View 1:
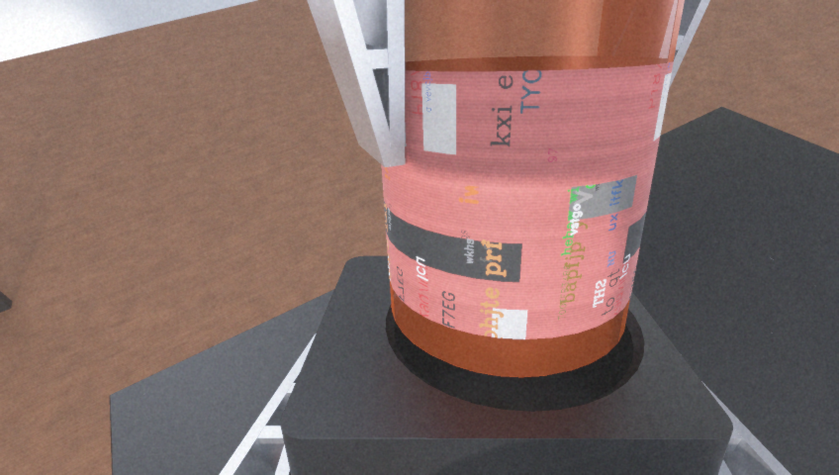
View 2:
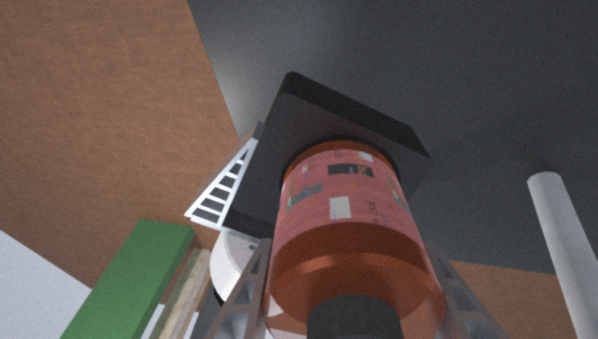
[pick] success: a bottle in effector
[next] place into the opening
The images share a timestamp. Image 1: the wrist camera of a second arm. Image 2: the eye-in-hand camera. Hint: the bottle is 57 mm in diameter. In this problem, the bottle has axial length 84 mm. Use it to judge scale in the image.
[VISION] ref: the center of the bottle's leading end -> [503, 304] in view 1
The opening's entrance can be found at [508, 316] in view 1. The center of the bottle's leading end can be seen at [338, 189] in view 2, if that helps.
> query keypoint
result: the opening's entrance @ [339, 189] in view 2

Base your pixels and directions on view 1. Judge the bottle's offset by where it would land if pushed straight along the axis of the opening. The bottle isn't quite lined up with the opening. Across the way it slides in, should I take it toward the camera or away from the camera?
toward
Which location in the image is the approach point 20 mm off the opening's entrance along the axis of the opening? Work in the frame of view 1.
[512, 245]
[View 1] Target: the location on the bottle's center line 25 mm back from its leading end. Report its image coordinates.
[507, 213]
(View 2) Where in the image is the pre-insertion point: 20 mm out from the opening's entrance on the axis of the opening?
[341, 214]
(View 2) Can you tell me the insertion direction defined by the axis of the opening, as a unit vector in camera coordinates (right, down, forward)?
[0.04, -0.51, 0.86]
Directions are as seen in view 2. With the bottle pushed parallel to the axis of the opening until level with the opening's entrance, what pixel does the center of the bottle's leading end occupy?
[338, 186]
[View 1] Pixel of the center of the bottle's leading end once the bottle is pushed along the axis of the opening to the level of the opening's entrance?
[503, 312]
